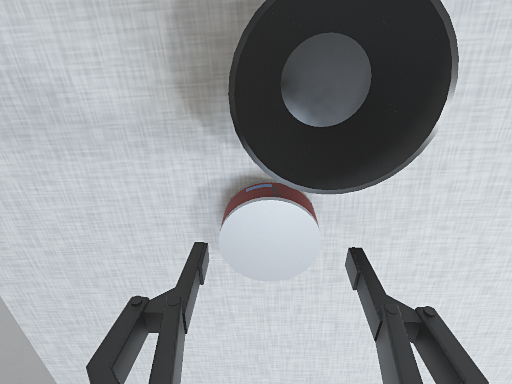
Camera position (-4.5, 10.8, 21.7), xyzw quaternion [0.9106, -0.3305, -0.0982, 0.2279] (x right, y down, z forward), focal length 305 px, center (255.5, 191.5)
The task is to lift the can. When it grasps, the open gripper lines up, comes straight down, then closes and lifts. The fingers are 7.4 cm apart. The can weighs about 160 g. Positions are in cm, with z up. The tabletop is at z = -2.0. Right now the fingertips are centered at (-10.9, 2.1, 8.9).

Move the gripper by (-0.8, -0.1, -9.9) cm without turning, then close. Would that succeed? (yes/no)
no

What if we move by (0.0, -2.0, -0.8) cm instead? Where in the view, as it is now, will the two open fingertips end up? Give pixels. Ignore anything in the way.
(235, 264) and (362, 268)

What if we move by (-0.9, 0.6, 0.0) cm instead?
(188, 252) and (325, 257)

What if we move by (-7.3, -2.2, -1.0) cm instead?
(157, 314) and (267, 319)

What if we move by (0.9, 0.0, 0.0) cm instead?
(221, 242) and (361, 247)

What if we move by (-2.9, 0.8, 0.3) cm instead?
(160, 271) and (293, 275)

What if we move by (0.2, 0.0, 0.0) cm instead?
(211, 249) and (349, 254)

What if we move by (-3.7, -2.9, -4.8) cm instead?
(211, 258) and (310, 261)

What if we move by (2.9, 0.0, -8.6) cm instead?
(255, 158) and (353, 161)
